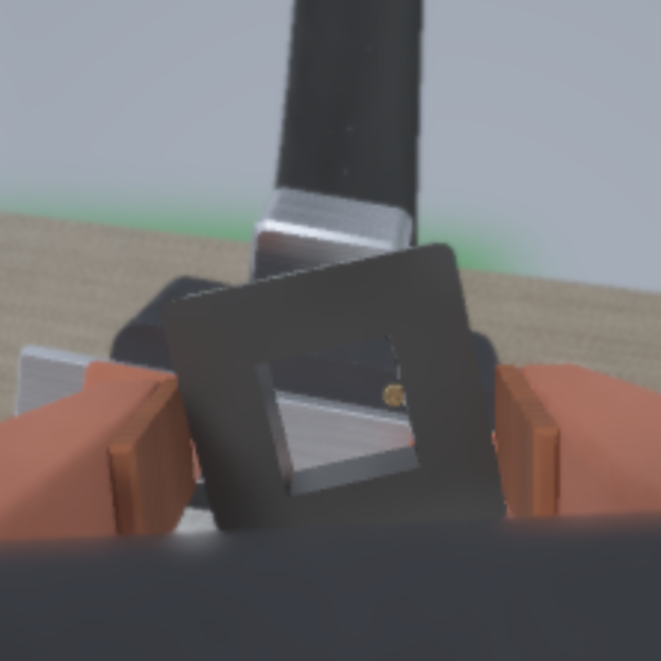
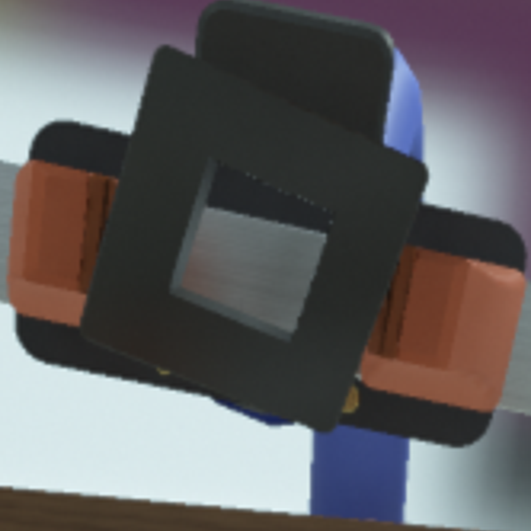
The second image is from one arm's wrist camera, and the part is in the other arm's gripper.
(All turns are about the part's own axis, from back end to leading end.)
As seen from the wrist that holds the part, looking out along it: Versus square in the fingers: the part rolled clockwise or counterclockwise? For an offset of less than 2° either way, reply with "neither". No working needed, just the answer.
Counterclockwise
